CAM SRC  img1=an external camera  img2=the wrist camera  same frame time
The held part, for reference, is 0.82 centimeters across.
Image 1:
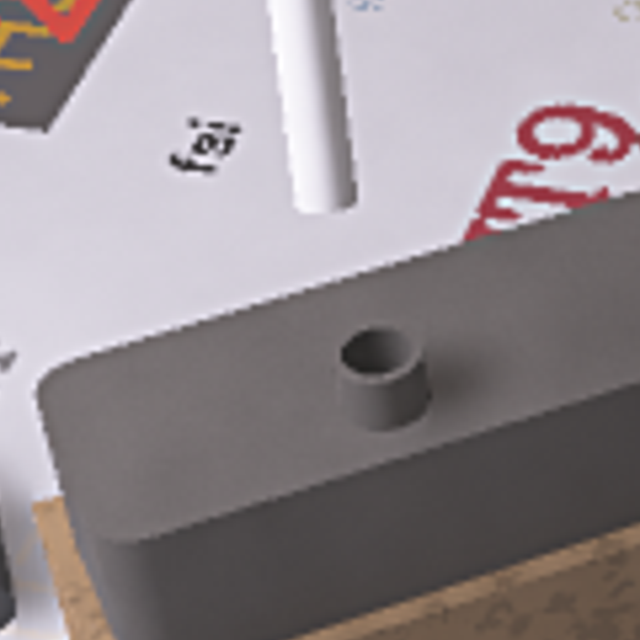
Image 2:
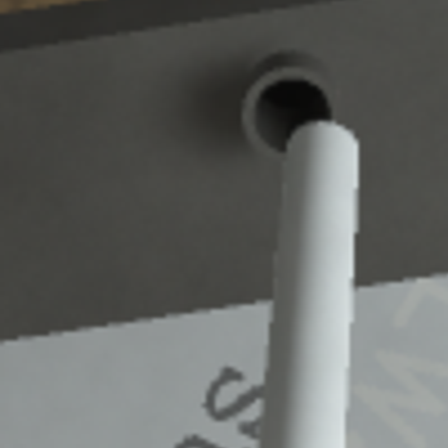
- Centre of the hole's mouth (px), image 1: [377, 351]
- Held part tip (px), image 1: [327, 202]
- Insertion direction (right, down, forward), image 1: [-0.02, 0.70, 0.71]
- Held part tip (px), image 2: [322, 151]
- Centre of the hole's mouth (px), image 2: [292, 115]
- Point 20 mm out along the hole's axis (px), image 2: [293, 157]
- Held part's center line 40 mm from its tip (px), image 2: [305, 388]
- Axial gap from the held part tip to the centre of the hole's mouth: 32.0 mm
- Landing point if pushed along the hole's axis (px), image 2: [317, 85]
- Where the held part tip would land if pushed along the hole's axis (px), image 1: [358, 374]
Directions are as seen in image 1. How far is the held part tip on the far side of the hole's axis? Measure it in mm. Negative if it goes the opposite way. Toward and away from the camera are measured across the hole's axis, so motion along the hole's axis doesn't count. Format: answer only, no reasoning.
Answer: -4.1
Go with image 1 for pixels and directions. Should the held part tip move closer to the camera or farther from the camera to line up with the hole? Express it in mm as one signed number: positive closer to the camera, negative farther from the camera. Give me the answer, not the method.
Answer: -4.1
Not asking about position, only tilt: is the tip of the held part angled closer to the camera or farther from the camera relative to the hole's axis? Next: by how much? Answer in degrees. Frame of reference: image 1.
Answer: Closer, 20.5°
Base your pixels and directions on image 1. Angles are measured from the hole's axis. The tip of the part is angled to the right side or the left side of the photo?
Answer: It is angled to the left side.
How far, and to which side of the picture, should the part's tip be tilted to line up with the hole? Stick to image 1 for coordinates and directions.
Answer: 2.7° to the right
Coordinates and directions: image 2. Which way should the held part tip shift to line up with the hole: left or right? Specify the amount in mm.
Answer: Left, 3.2 mm
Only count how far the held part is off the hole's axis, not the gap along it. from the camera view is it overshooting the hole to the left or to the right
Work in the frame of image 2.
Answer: to the right
